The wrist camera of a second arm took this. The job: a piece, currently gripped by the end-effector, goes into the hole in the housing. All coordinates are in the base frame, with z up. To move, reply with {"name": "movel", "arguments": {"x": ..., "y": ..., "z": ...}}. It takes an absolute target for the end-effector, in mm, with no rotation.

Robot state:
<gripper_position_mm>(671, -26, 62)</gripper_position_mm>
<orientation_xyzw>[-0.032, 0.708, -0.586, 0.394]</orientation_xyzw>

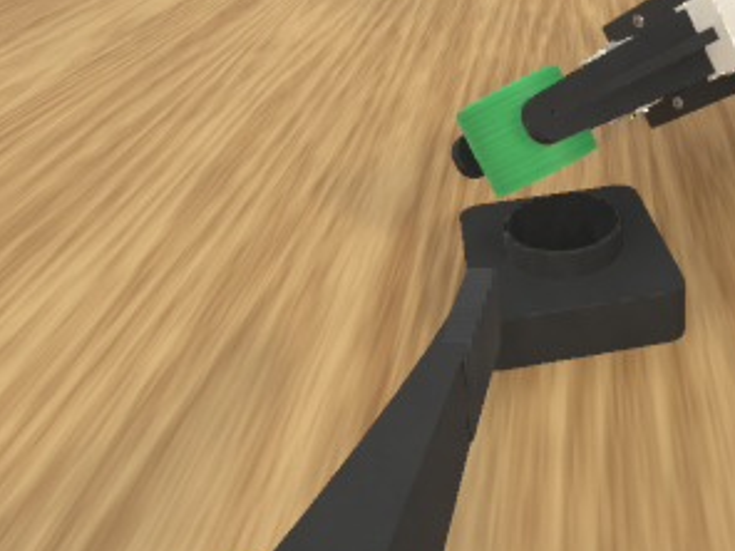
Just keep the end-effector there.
{"name": "movel", "arguments": {"x": 671, "y": -26, "z": 62}}
